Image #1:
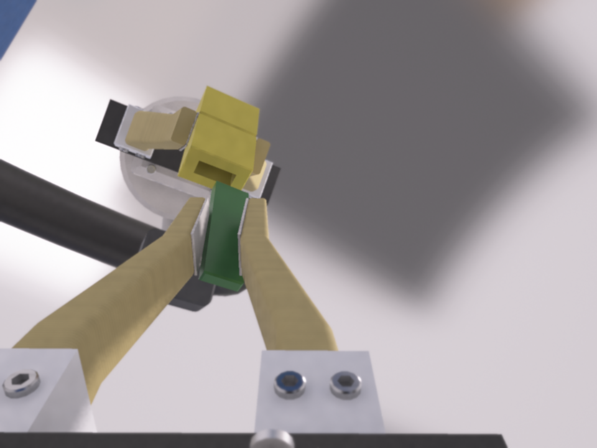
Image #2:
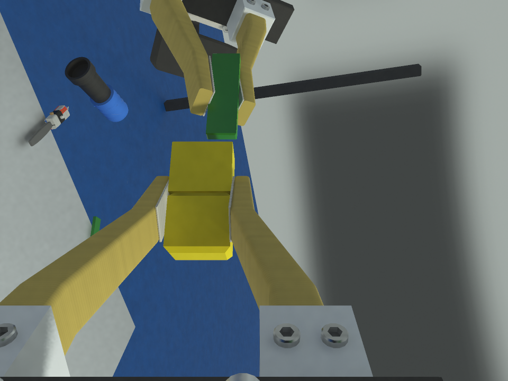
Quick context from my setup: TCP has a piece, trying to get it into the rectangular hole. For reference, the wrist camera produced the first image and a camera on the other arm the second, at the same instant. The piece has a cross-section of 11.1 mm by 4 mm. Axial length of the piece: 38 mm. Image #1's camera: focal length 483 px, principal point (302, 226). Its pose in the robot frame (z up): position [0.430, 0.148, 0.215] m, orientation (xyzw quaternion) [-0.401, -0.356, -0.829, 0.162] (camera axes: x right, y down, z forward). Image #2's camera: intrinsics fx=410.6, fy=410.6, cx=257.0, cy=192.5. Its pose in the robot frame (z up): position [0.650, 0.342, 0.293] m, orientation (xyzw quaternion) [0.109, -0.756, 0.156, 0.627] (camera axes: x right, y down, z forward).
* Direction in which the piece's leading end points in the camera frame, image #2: [-0.02, 0.91, -0.41]
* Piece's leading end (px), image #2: (221, 137)
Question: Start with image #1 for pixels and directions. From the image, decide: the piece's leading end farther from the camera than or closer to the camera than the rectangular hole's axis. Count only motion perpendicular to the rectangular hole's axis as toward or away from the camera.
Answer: Farther
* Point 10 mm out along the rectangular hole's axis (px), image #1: (211, 194)
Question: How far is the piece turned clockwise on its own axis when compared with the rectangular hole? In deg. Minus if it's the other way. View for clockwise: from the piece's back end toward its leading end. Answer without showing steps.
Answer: 2
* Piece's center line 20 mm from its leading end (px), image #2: (224, 92)
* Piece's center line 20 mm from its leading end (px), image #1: (226, 234)
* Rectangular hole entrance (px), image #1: (215, 173)
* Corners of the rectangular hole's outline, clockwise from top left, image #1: (199, 160), (236, 174), (230, 186), (193, 172)
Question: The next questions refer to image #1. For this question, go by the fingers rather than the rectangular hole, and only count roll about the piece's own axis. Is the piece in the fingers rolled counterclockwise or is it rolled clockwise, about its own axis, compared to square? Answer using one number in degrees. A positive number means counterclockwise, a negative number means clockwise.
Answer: -28
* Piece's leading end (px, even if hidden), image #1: (230, 190)
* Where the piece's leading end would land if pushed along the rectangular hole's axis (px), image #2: (221, 150)
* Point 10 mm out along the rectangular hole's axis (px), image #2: (206, 125)
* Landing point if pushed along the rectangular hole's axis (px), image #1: (232, 179)
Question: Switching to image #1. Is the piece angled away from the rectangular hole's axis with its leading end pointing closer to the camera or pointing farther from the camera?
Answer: Farther
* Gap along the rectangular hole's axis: 0.0055 m
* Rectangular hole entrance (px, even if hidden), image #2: (204, 150)
